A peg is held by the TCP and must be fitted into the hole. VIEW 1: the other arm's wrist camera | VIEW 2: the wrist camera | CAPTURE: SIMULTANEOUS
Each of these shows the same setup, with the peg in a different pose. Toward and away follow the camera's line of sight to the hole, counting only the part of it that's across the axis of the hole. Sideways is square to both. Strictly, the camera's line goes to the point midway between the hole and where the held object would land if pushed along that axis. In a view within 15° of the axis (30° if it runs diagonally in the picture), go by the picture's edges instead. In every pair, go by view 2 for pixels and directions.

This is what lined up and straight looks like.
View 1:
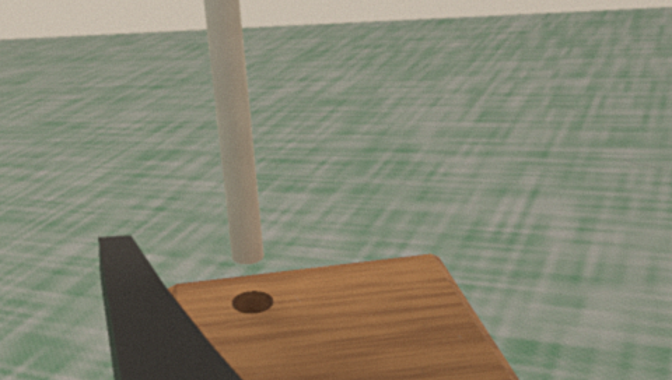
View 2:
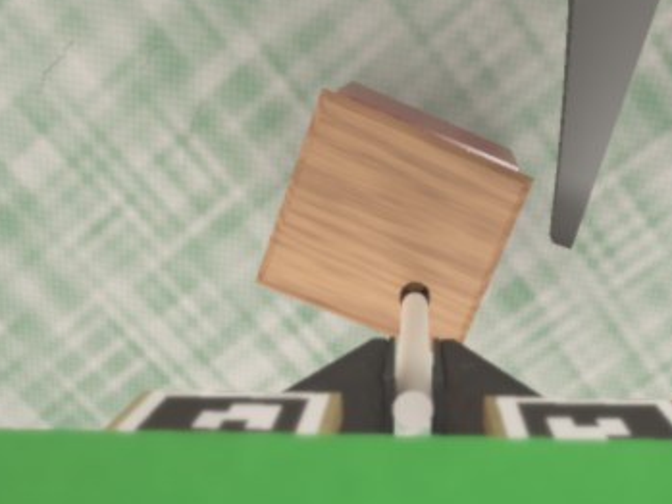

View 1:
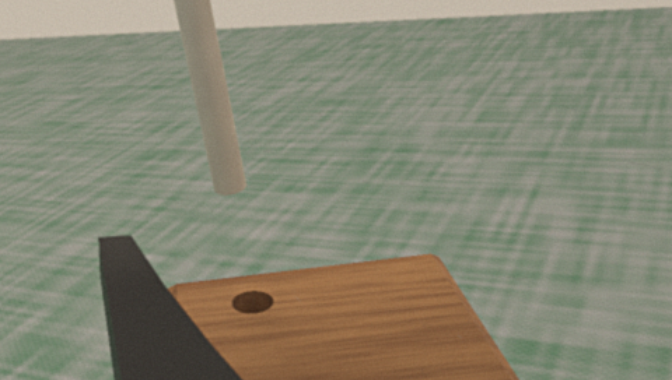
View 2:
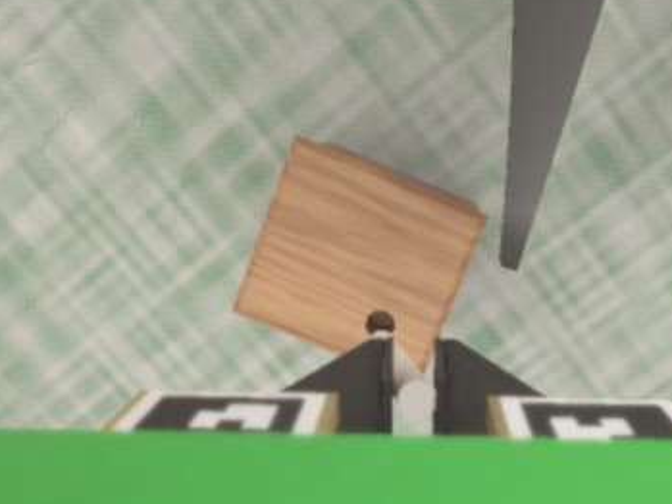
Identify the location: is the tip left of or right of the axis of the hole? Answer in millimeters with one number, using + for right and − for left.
+1
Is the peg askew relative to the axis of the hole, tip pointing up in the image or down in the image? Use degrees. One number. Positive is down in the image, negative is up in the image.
+2
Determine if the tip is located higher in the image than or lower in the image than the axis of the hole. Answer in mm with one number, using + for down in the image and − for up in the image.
+1
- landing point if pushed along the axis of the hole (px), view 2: x=385, y=330
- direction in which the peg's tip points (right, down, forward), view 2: [-0.12, -0.19, 0.97]
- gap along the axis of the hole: 20 mm

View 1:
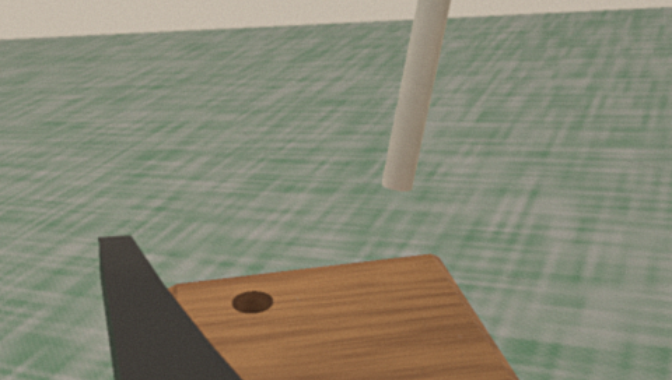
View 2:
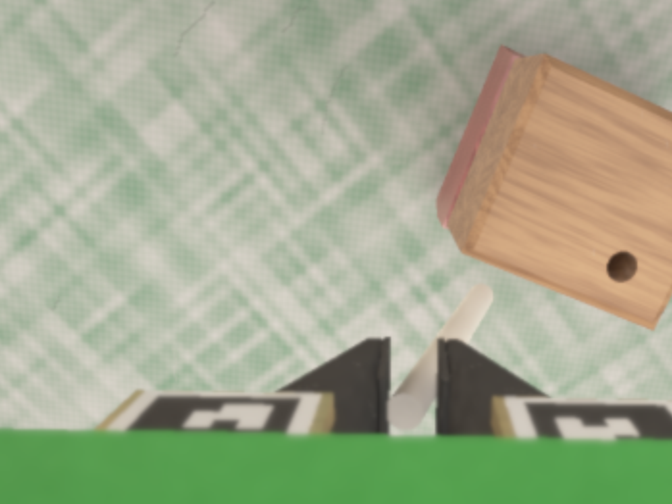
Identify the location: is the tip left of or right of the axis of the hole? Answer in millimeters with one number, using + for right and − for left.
-31
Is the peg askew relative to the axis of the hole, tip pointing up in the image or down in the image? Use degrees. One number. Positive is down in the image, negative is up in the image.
0
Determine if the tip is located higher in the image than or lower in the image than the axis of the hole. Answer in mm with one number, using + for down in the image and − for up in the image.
+4
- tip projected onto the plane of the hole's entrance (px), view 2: x=475, y=285
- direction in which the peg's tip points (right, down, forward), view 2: [0.19, -0.34, 0.92]
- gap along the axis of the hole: 10 mm

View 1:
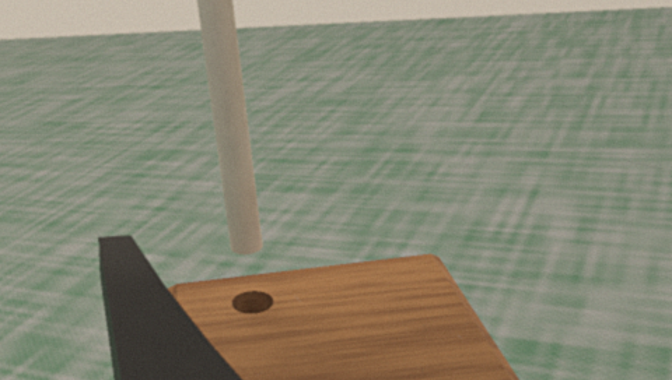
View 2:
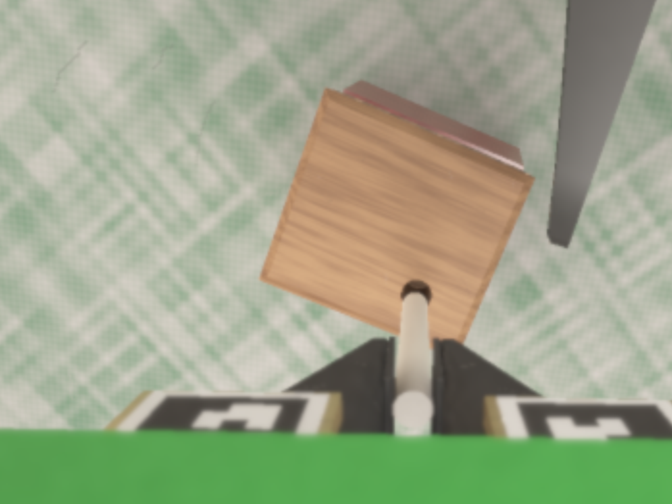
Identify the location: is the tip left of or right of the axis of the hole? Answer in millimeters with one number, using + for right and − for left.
0
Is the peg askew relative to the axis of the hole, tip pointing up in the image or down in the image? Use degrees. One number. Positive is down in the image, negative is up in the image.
0
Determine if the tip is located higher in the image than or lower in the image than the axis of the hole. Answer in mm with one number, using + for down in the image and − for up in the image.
0
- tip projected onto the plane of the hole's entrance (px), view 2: x=416, y=295
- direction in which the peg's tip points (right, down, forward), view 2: [-0.02, -0.32, 0.95]
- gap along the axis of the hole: 10 mm

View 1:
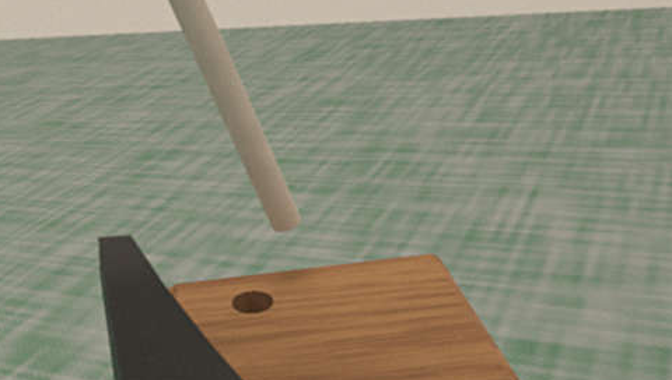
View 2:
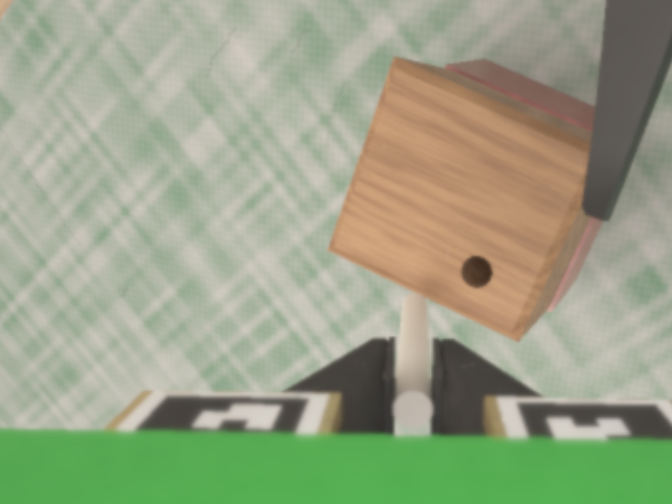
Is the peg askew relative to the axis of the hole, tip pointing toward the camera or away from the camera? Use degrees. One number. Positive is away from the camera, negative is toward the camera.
+15
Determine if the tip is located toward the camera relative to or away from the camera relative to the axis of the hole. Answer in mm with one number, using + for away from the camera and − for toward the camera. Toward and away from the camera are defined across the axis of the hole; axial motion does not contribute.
+12
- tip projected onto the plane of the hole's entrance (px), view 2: x=427, y=297
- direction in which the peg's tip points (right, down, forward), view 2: [-0.02, -0.32, 0.95]
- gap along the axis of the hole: 8 mm
